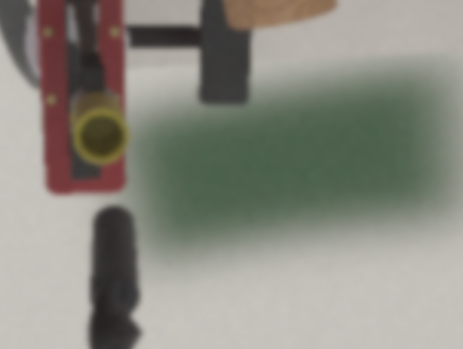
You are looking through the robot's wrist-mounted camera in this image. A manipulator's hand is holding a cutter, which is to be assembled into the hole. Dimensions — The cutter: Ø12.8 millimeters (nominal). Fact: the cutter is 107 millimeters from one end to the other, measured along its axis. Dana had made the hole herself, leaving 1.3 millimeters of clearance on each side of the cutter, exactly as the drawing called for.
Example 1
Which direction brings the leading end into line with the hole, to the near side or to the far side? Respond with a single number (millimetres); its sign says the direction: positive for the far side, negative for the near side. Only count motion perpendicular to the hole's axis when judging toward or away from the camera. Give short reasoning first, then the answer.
Leading end at (113, 223), hole at (101, 136)
Gap along the axis ≈ 62.1 mm
Pushed straight in, it lands at (100, 162)
Its miss has a component of 25.3 px to the far side
Scale that way ≈ 2.66 px/mm
Offset = 25.3 / 2.66 = 9.5 mm
So: -9.5
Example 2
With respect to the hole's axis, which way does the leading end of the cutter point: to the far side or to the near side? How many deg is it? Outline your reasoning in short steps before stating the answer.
If it were straight, the cutter would be seen about 21° from end-on
It's seen about 23° from end-on
Its back end leans 23 - 21 = 2° to the far side, so its leading end points to the near side
So: 2 degrees to the near side
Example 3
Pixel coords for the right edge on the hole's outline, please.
(122, 131)
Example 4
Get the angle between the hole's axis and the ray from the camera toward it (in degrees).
16
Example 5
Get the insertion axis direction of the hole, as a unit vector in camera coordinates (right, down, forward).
[-0.13, -0.36, 0.92]
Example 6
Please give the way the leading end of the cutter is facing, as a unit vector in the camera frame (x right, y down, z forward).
[-0.06, -0.39, 0.92]
